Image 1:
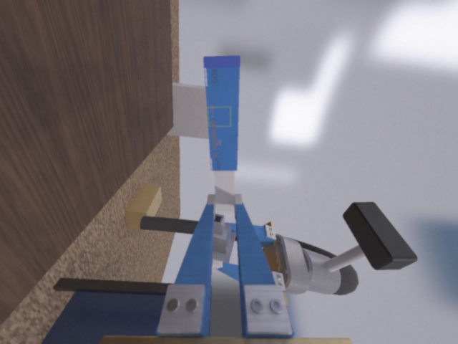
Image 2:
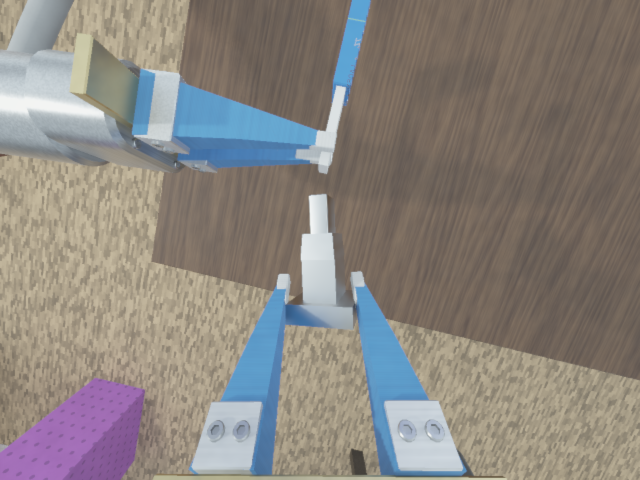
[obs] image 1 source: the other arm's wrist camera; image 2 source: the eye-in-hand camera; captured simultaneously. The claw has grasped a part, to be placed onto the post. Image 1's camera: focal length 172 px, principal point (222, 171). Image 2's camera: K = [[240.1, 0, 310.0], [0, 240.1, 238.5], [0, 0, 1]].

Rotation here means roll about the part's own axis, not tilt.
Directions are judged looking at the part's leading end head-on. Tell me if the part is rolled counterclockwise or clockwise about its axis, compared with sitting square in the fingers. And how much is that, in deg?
clockwise, 15°

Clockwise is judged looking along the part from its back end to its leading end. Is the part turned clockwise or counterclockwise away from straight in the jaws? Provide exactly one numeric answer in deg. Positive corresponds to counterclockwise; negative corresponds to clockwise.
15

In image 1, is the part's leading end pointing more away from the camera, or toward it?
toward
